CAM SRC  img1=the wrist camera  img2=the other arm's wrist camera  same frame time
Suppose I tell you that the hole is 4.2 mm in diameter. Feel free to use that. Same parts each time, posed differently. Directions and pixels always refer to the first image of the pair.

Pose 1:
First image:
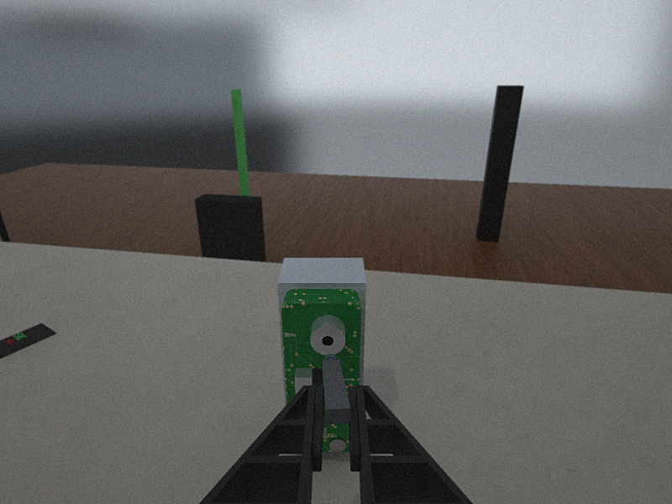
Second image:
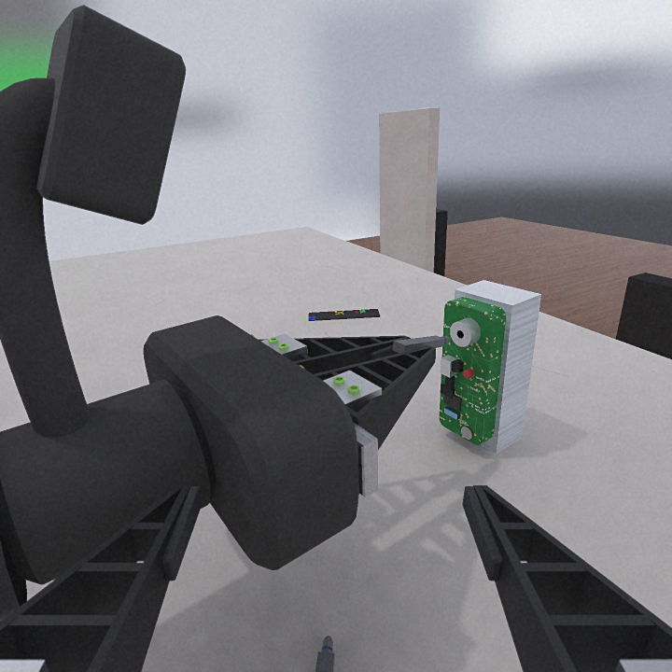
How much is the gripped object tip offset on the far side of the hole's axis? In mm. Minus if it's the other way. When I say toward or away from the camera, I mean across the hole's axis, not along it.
0
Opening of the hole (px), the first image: (327, 340)
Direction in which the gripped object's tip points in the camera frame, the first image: [-0.07, -0.20, 0.98]
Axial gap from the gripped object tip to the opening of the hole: 10 mm

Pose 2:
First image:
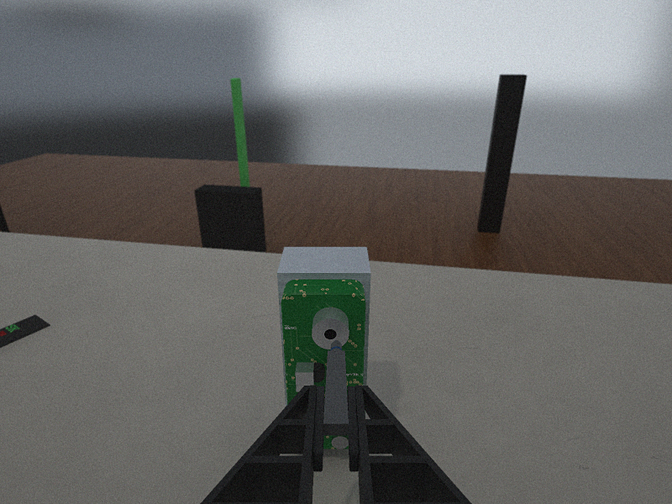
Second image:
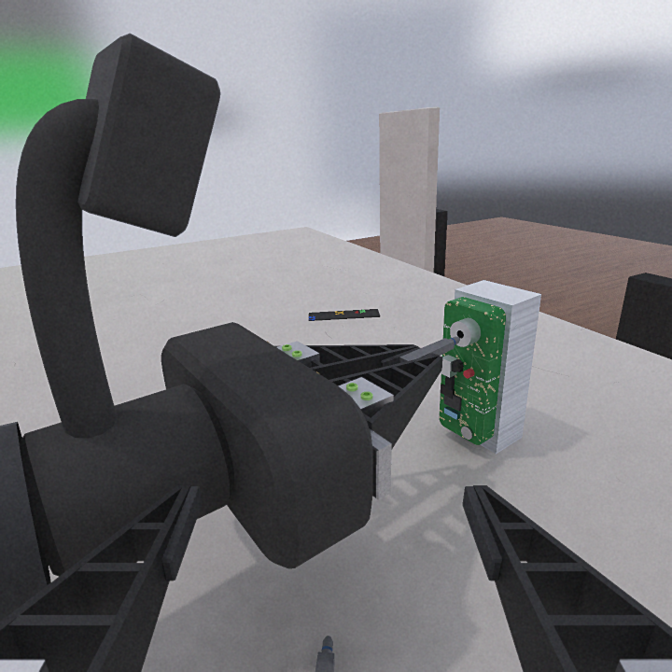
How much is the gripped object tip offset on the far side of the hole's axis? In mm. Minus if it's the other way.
+1
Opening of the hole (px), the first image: (330, 334)
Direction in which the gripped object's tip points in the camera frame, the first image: [0.00, -0.45, 0.89]
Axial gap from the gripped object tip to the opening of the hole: 4 mm

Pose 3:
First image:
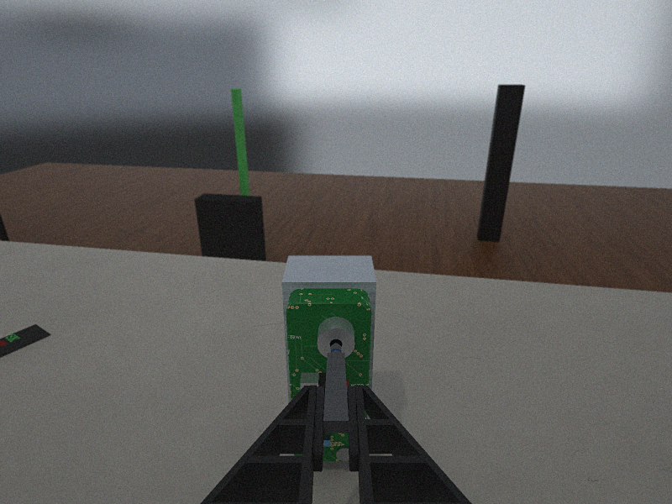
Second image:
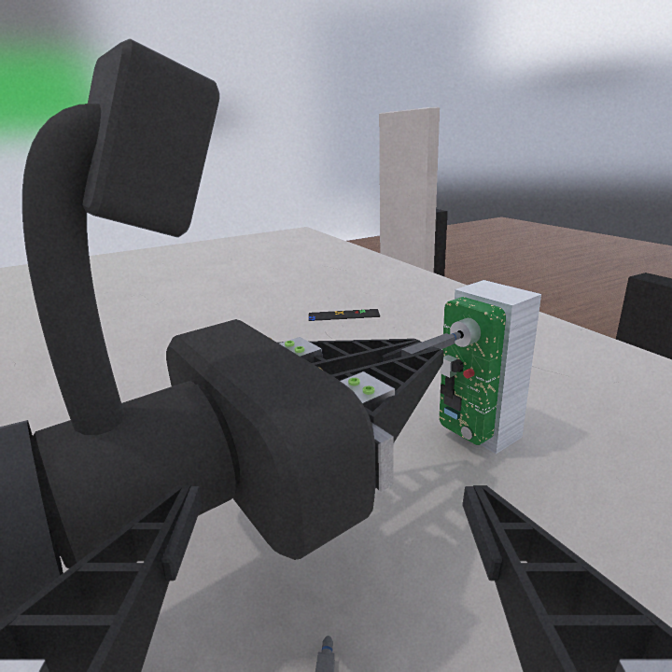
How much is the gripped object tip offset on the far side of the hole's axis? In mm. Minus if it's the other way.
0
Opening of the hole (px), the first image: (336, 344)
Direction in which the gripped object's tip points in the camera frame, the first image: [0.00, -0.40, 0.92]
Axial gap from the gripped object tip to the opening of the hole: 1 mm

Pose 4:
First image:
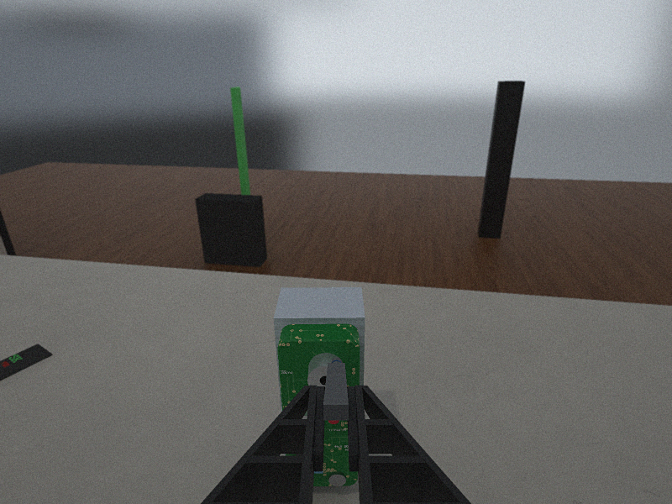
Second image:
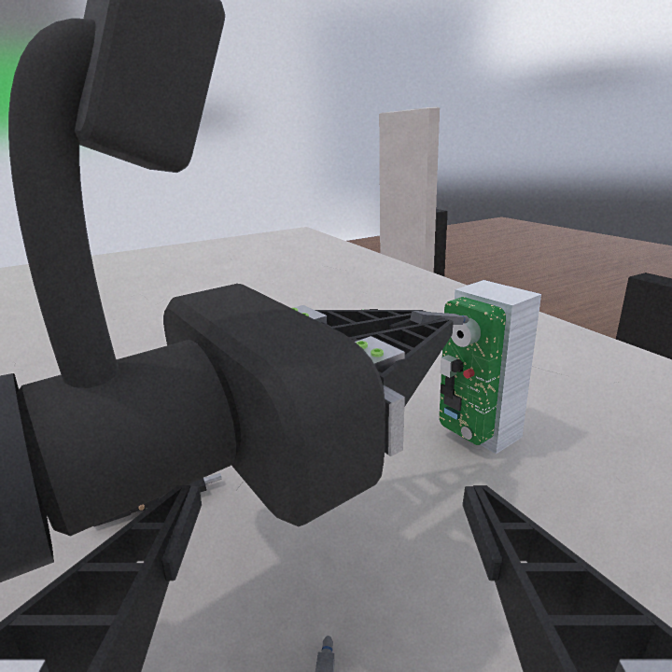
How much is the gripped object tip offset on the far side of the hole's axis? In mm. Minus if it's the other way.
-9
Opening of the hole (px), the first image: (325, 380)
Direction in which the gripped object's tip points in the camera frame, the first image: [0.01, -0.13, 0.99]
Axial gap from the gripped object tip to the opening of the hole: 0 mm

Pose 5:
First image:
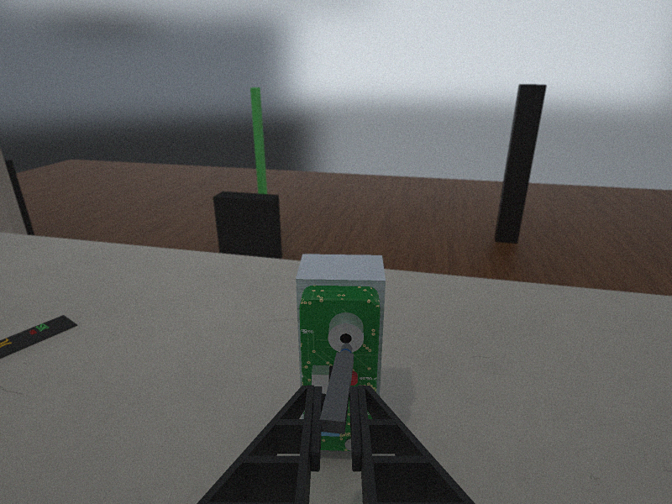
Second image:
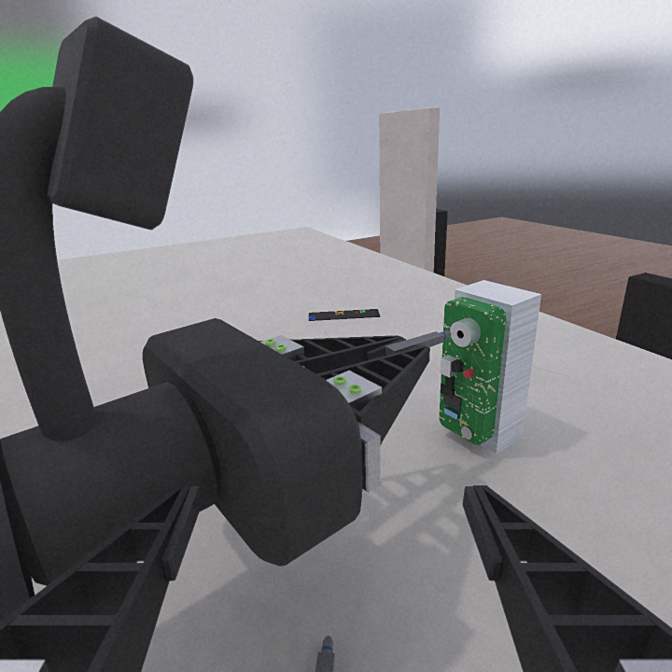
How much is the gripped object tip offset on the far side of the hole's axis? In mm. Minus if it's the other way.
-3
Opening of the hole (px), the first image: (345, 338)
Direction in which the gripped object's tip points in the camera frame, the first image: [0.14, -0.40, 0.91]
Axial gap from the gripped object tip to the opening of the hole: 8 mm
